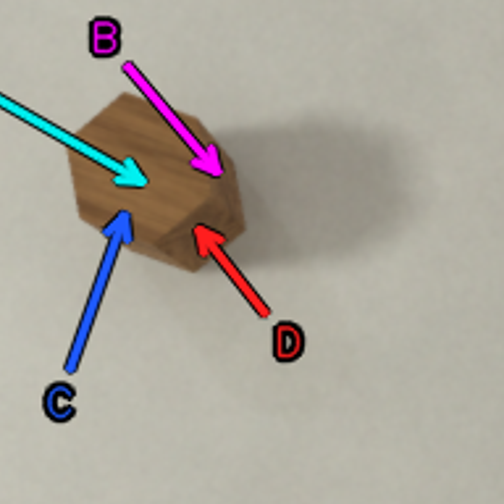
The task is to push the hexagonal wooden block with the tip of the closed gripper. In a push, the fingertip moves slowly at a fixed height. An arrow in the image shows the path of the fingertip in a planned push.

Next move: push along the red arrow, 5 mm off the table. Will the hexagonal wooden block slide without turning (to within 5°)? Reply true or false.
true
